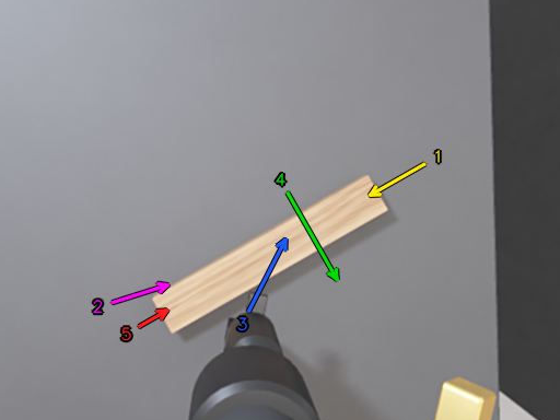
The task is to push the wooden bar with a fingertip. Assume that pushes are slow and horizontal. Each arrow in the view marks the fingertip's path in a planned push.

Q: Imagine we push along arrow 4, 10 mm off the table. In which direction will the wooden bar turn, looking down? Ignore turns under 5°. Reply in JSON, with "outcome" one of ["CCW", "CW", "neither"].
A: {"outcome": "CW"}
